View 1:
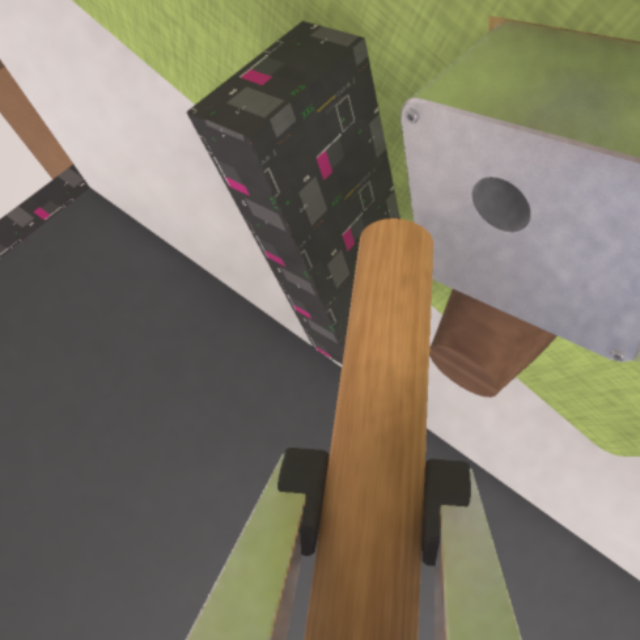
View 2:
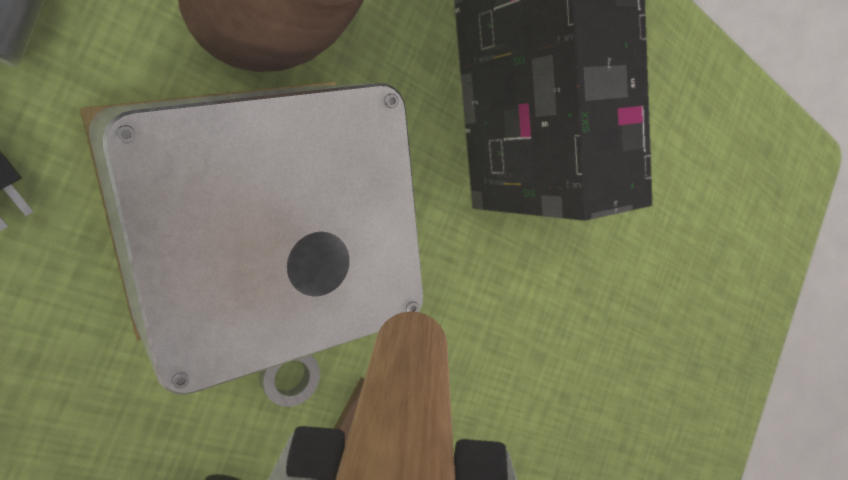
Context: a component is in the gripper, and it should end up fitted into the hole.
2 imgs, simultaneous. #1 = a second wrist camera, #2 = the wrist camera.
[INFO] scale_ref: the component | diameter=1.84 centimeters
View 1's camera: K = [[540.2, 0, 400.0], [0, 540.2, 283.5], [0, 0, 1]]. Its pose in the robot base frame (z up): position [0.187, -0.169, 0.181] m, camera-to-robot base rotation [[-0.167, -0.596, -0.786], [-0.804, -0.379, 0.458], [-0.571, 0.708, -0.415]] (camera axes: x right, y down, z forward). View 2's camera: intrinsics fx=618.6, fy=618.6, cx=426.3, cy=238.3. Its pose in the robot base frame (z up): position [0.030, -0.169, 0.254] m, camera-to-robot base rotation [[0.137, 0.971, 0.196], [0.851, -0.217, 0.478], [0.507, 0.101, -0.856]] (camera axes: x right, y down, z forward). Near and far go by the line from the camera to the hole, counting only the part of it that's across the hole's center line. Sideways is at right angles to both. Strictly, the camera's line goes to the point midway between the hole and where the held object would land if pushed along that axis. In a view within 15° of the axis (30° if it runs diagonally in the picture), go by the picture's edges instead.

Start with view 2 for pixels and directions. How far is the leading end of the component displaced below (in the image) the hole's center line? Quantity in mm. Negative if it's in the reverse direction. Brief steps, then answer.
Tip at (411, 346), hole at (319, 264)
Gap along the axis ≈ 39.7 mm
Pushed straight in, it lands at (347, 302)
Its miss has a component of 43.1 px toward the bottom of the picture
Scale that way ≈ 3.15 px/mm
Offset = 43.1 / 3.15 = 13.7 mm
Final answer: 13.7

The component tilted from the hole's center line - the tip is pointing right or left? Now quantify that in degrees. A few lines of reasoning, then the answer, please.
Tip at (411, 346)
50 mm back along its center line: (400, 442)
If it were straight, that would be at (542, 435)
The difference has a component of 124.5 px left
At about 4.72 px/mm, that's 124.5 / 4.72 = 26.4 mm
Its tail end leans asin(26.4 / 50) = 32° that way, so its tip points right
Final answer: right, 32 deg

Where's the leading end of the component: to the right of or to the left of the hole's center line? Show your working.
Tip at (411, 346), hole at (319, 264)
Gap along the axis ≈ 39.7 mm
Pushed straight in, it lands at (347, 302)
Its miss has a component of 27.6 px right
Scale that way ≈ 3.11 px/mm
Offset = 27.6 / 3.11 = 8.9 mm
Final answer: right

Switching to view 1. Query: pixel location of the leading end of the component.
(396, 243)

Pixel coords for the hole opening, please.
(500, 205)

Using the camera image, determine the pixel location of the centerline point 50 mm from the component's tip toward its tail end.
(379, 441)

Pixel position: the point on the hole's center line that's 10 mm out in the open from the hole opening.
(483, 225)

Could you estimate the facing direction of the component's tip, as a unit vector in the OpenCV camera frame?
[0.07, -0.82, 0.57]

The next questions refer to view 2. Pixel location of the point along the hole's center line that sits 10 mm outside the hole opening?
(332, 272)

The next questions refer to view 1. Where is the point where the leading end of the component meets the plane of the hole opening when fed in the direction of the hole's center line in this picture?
(478, 158)
